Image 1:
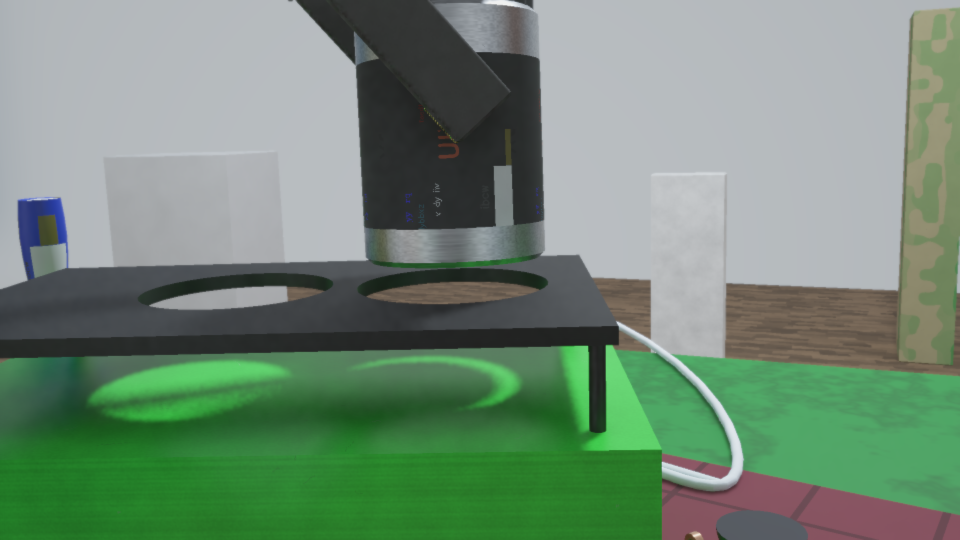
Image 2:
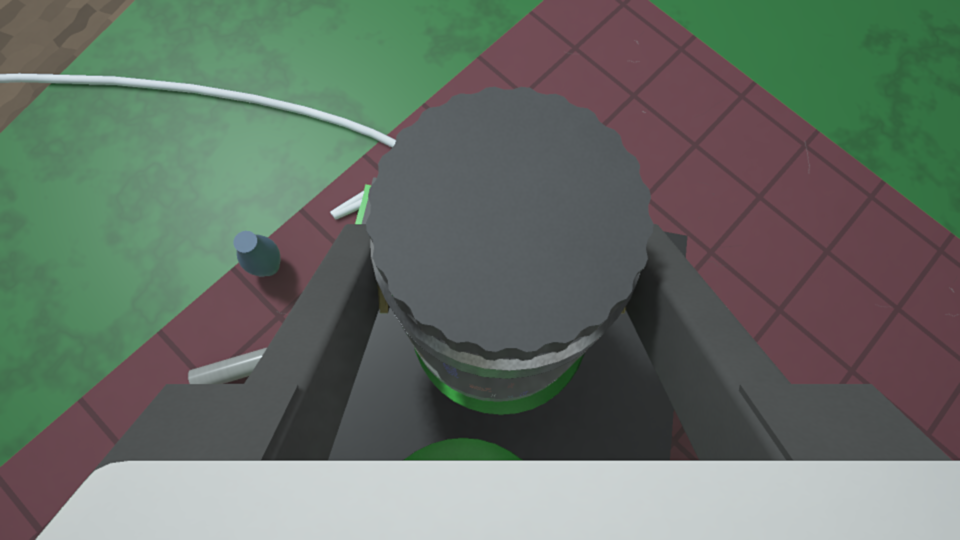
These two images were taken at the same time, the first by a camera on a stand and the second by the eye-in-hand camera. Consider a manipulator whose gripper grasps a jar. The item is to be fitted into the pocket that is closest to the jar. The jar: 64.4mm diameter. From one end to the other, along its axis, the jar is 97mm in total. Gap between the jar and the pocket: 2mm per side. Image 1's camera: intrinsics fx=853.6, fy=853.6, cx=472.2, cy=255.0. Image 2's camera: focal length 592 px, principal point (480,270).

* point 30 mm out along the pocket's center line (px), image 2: (507,304)
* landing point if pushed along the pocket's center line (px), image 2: (495,318)
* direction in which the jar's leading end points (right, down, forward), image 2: [0.00, 0.30, 0.95]
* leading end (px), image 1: (455,258)
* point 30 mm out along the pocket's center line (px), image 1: (449,200)
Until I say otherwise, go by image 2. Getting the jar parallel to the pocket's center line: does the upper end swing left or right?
right
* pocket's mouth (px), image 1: (452,284)
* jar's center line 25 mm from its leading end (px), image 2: (499,296)
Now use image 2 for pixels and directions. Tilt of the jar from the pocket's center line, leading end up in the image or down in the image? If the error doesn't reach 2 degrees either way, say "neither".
neither
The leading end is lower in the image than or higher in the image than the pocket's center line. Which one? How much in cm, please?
0.17 cm higher
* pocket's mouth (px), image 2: (500,322)
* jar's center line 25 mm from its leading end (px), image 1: (453,188)
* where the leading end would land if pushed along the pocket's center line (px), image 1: (456,282)
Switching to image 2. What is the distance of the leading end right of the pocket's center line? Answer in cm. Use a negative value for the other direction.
-0.20
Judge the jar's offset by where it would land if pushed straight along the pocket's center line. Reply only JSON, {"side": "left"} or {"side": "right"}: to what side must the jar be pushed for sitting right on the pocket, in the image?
{"side": "right"}
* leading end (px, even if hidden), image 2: (496,313)
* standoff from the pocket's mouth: 0.91 cm
